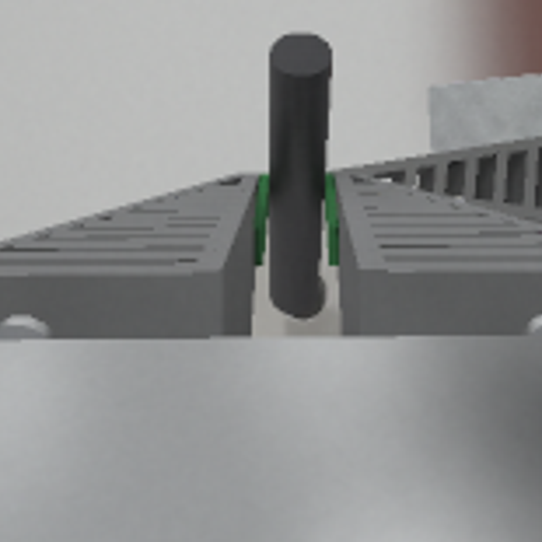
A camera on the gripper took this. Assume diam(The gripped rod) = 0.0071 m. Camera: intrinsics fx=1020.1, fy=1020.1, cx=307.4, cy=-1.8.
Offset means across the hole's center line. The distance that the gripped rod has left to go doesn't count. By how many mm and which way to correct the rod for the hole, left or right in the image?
1.4 mm right
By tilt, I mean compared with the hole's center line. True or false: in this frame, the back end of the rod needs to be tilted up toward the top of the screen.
False
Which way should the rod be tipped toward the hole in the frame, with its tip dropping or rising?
rising
